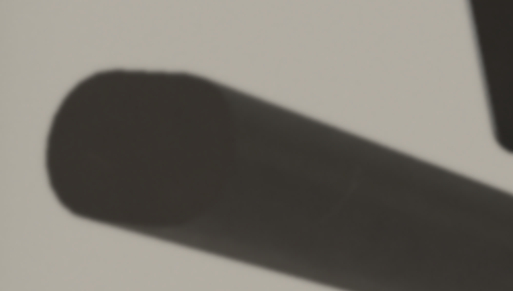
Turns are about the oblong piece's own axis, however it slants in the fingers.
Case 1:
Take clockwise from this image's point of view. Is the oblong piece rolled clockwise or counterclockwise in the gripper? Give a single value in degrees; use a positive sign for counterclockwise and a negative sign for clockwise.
-18
